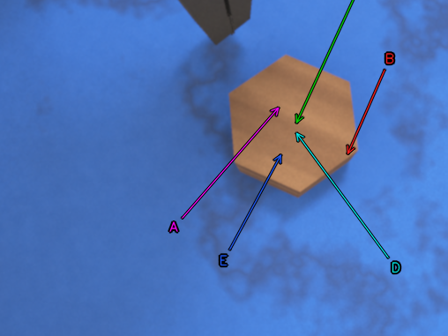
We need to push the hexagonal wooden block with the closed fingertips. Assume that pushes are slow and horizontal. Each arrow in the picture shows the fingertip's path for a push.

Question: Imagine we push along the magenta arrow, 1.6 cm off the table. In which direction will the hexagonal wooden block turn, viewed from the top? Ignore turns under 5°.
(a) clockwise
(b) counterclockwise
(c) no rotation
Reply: a
